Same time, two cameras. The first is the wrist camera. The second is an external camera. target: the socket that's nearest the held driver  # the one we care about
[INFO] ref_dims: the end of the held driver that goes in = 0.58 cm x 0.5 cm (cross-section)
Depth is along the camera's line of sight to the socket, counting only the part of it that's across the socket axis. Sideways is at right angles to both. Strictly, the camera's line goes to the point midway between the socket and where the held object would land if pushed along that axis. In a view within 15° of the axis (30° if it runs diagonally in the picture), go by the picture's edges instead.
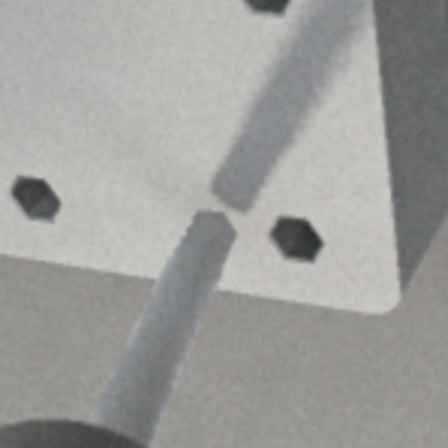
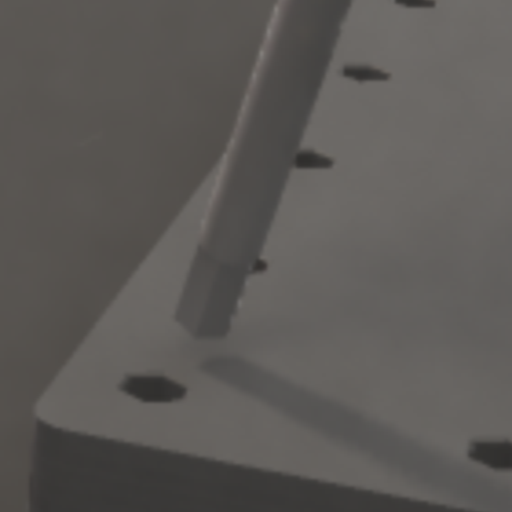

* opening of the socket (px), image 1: (295, 239)
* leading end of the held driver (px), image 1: (211, 231)
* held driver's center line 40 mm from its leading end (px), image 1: (138, 391)
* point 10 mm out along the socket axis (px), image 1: (260, 293)
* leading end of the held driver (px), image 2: (202, 321)
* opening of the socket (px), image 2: (154, 386)
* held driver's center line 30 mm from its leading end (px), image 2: (290, 71)
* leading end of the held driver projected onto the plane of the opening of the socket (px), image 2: (199, 355)
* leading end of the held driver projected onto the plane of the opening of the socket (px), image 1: (224, 213)

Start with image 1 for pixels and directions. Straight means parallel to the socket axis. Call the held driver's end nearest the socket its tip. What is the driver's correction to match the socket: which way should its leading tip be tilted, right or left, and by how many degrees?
Right, 5 degrees

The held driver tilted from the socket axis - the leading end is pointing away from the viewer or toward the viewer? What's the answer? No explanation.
away

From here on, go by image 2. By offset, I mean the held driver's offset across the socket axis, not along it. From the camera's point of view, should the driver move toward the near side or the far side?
Toward the near side.
